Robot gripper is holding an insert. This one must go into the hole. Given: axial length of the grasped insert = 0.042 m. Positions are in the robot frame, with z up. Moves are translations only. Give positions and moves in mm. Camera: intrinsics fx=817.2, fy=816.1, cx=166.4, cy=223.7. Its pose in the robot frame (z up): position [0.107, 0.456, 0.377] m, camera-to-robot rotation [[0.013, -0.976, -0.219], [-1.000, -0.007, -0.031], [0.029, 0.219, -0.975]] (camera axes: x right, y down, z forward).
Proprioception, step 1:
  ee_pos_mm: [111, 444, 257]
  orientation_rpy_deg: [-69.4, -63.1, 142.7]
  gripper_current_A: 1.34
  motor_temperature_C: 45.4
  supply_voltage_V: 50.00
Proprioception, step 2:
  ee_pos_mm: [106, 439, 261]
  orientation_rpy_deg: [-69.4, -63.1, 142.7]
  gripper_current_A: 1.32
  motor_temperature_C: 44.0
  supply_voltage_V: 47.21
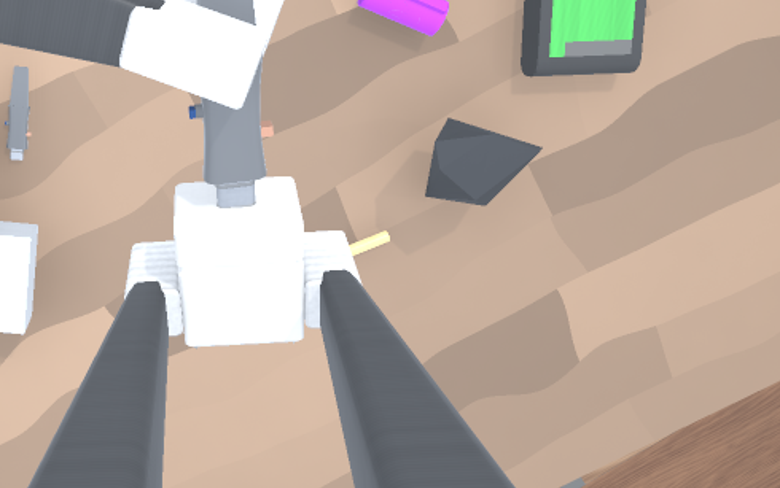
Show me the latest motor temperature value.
44.0 C
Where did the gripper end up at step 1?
[111, 444, 257]
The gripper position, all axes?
[106, 439, 261]
